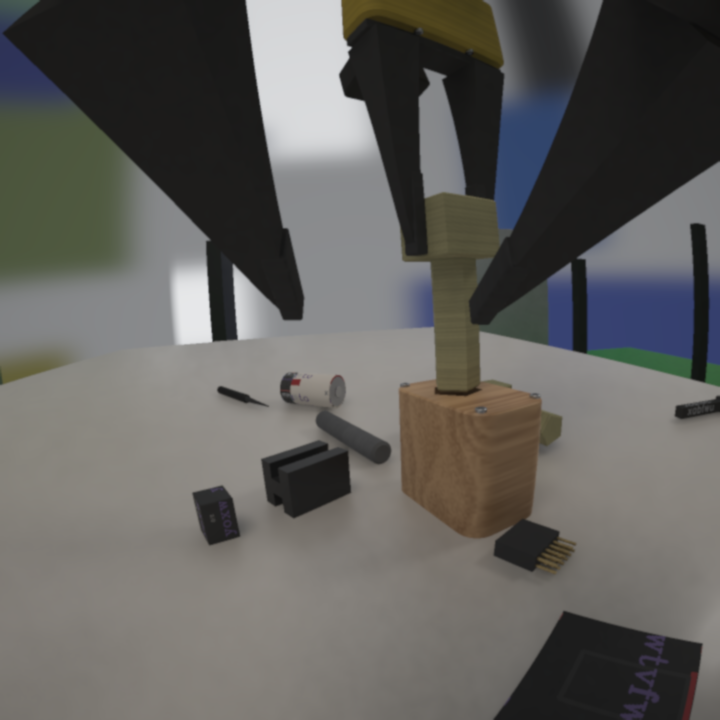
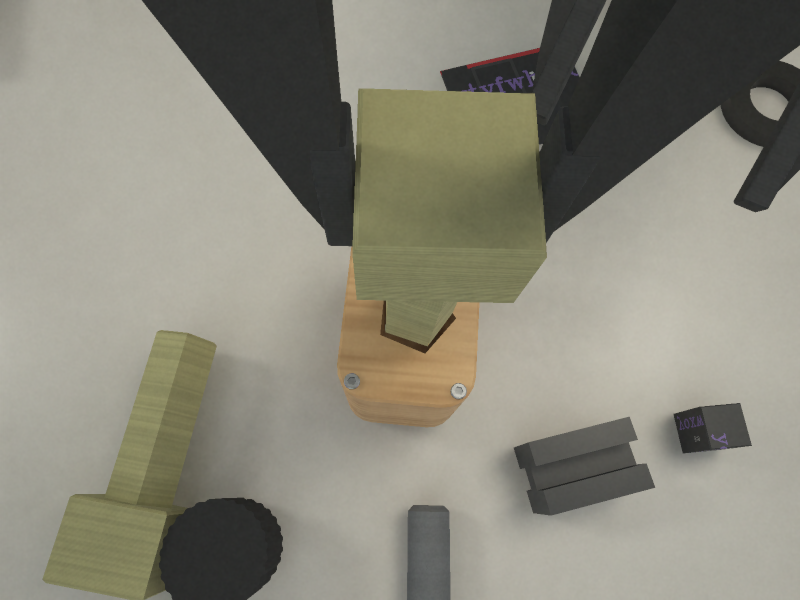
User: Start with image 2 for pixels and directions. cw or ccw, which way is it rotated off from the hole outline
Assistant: ccw

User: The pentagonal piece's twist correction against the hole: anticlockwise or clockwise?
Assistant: The twist correction is clockwise.

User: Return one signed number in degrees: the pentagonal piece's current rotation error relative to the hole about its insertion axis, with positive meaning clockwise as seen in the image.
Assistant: -4.4
